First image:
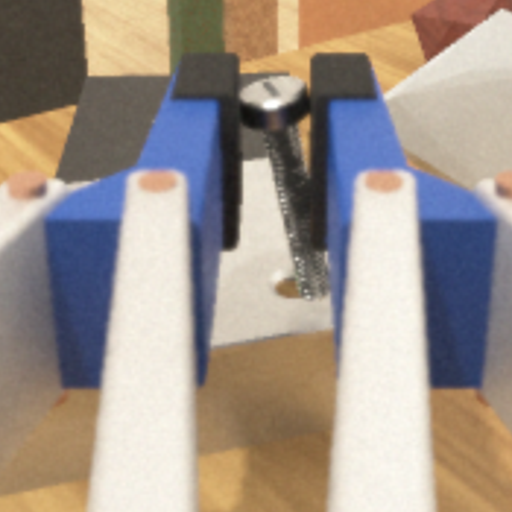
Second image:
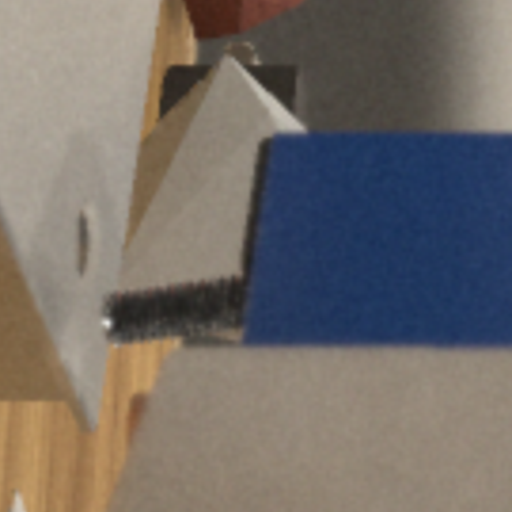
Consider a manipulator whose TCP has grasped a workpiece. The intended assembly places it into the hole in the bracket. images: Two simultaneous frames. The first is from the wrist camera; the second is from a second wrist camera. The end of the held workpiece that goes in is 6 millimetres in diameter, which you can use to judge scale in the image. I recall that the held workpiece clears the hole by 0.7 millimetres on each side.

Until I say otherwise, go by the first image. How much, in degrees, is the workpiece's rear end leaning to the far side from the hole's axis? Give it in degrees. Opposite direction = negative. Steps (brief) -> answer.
If it were straight, the workpiece would be seen about 57° from end-on
It's seen about 57° from end-on
Its rear end leans 57 - 57 = 0°
So: 0
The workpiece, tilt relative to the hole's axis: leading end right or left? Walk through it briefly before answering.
Leading end at (315,291)
30 mm back along its center line: (281,136)
If it were straight, that would be at (317,133)
The difference has a component of 35.9 px left
At about 6.22 px/mm, that's 35.9 / 6.22 = 5.8 mm
Its rear end leans asin(5.8 / 30) = 11° that way, so its leading end points right
So: Right
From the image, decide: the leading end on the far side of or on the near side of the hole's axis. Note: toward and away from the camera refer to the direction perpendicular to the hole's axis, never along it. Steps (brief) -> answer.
The first image: leading end at (315,291), hole at (295,283)
The second image: leading end at (111,319), hole at (88,243)
Let g be the gap along the axis, d the offset away from the first image's camera, and s the offset to the right in the first image
s ≈ 3.6 mm
In the first image it looks -1.5 mm out along the axis: 0.84 g + 0.54 d - 0.01 s = -1.5
In the second image it looks 7.7 mm across the axis (down is positive): -0.63 d + 0.77 s = 7.7
Solving: g = 3.3 mm, d = -7.8 mm
So: Near side
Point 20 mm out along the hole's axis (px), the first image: (296,184)
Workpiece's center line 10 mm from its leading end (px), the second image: (204,306)
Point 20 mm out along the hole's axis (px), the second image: (276,244)
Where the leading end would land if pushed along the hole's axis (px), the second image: (78,319)
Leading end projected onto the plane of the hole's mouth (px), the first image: (315,308)
